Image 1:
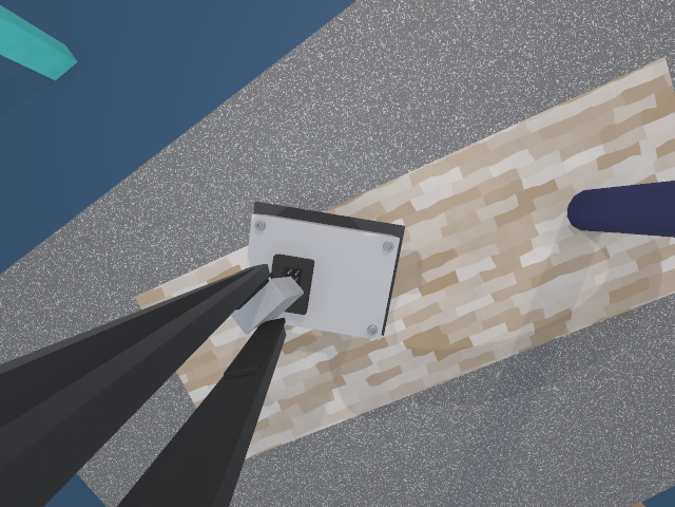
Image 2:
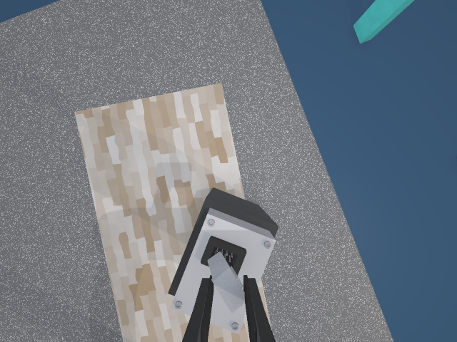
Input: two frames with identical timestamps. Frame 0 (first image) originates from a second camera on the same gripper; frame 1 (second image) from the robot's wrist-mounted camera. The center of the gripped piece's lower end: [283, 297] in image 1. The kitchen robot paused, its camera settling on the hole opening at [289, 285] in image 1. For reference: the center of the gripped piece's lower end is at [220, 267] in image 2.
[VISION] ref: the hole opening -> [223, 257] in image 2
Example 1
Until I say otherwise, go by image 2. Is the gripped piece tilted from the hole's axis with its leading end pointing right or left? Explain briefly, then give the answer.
Leading end at [220, 267]
20 mm back along its center line: [227, 282]
If it were straight, that would be at [219, 285]
The difference has a component of 7.0 px right
At about 1.69 px/mm, that's 7.0 / 1.69 = 4.1 mm
Its back end leans asin(4.1 / 20) = 12° that way, so its leading end points left
Final answer: left
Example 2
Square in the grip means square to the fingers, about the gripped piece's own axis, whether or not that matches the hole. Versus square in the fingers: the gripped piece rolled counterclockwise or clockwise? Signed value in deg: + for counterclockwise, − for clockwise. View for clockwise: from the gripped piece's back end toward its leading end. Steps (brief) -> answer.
Across its leading end, its midline runs from [214, 272] to [227, 262]
Square in the fingers, that would run from [213, 268] to [228, 266]
So it's rolled about 31° counterclockwise
Final answer: +31
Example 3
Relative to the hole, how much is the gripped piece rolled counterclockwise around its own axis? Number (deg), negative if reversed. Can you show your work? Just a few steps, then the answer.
Across its leading end, its midline runs from [214, 272] to [227, 262]
Matched to the hole, that would run from [218, 275] to [223, 259]
So it's rolled about 38° clockwise
Final answer: -38
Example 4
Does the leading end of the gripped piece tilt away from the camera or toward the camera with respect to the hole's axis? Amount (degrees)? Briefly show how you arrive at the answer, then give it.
Leading end at [220, 267]
20 mm back along its center line: [227, 282]
If it were straight, that would be at [219, 285]
The difference has a component of 3.3 px toward the camera
At about 1.68 px/mm, that's 3.3 / 1.68 = 2.0 mm
Its back end leans asin(2.0 / 20) = 6° that way, so its leading end points away from the camera
Final answer: away, 6 deg
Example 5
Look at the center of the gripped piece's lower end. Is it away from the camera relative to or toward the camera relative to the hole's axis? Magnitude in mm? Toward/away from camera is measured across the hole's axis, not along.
toward, 0.6 mm
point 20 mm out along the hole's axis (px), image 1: [281, 296]
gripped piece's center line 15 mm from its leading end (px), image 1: [271, 301]
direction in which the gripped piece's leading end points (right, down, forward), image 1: [0.15, 0.05, 0.99]
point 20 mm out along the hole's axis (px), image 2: [223, 271]
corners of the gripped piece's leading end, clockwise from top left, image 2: [206, 260], [220, 250], [234, 274], [221, 284]
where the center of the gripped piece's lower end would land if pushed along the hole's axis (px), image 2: [221, 256]
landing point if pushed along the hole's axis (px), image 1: [289, 288]
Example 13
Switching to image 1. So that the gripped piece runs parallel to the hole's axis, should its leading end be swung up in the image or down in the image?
up
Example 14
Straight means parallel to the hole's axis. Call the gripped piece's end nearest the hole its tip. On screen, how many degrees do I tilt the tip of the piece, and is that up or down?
11°, up
